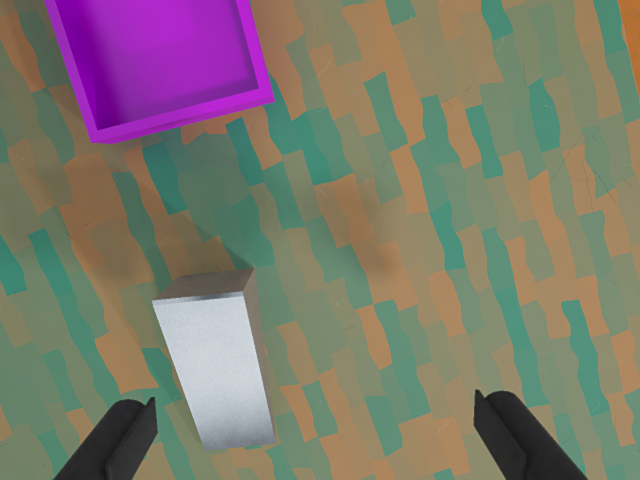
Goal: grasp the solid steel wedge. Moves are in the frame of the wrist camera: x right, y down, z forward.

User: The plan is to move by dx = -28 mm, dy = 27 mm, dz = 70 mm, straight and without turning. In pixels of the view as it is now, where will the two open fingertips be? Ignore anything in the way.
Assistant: (148, 417) and (363, 412)

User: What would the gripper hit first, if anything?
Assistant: Nothing

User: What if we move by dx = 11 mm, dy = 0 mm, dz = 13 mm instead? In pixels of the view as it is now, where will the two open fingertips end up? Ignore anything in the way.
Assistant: (203, 400) and (495, 394)

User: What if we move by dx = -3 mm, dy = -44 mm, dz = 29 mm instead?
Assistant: (176, 266) and (441, 261)

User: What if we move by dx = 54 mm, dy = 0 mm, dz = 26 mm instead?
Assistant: (330, 388) and (599, 382)

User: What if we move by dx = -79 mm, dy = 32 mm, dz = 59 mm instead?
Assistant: (19, 438) and (247, 433)
